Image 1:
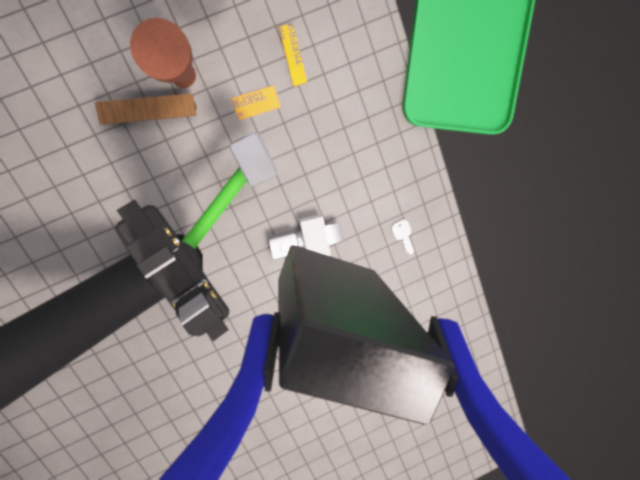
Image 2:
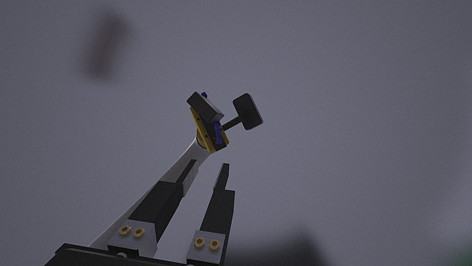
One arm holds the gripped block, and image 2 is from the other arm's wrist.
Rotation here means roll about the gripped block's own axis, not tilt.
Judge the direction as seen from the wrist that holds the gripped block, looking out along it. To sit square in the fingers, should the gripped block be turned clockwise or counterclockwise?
counterclockwise
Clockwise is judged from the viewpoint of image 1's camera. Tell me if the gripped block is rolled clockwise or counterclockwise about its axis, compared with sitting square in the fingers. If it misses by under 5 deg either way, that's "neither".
clockwise
